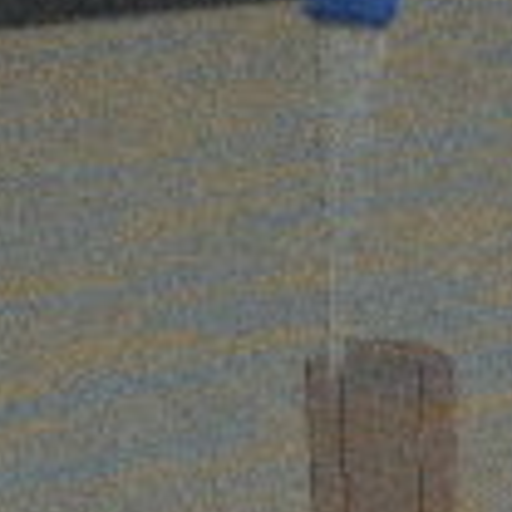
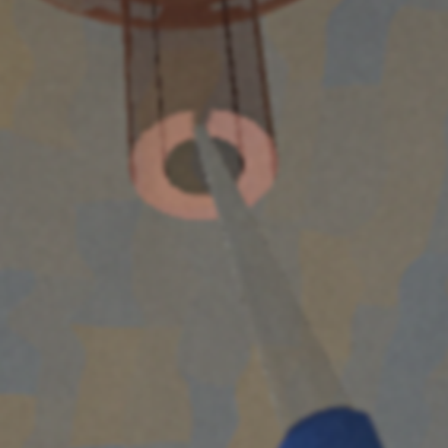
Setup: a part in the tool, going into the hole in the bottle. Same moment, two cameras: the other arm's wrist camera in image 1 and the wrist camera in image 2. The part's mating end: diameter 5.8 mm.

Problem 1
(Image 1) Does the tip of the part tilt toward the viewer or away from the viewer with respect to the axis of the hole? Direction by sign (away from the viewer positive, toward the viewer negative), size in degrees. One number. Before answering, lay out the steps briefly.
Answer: If it were straight, the part would be seen about 66° from end-on
It's seen about 86° from end-on
Its back end leans 86 - 66 = 20° away from the viewer, so its tip points toward the viewer
Answer: -20

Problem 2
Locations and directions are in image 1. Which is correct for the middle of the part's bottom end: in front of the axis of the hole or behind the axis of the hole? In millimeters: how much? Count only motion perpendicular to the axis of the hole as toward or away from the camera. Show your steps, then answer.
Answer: Image 1: tip at (334, 376), hole at (380, 366)
Image 2: tip at (199, 128), hole at (204, 166)
Let g be the gap along the axis, d the offset away from image 1's camera, and s the offset to the right in image 1
s ≈ -3.7 mm
In image 1 it looks -0.7 mm out along the axis: 0.92 g + 0.4 d = -0.7
In image 2 it looks -0.1 mm across the axis (right is positive): 0.84 d - 0.54 s = -0.1
Solving: g = 0.3 mm, d = -2.5 mm
Answer: 2.5 mm in front
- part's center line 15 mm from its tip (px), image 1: (342, 193)
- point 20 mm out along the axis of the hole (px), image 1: (373, 136)
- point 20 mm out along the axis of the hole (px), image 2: (220, 343)
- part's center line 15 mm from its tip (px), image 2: (260, 279)
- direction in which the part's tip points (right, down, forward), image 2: [-0.37, -0.83, 0.41]
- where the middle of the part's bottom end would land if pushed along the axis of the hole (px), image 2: (198, 125)
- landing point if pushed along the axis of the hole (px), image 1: (335, 380)
